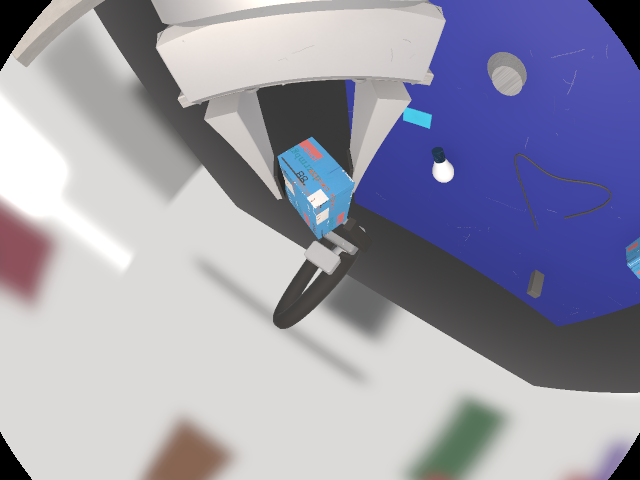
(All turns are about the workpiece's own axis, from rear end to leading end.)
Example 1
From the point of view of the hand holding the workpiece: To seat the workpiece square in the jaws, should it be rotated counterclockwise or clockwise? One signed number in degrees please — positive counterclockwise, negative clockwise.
-31

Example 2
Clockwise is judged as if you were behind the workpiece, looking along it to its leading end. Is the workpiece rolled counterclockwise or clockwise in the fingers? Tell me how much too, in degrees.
counterclockwise, 31 degrees

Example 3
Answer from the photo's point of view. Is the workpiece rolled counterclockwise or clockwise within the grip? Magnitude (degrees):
counterclockwise, 31 degrees
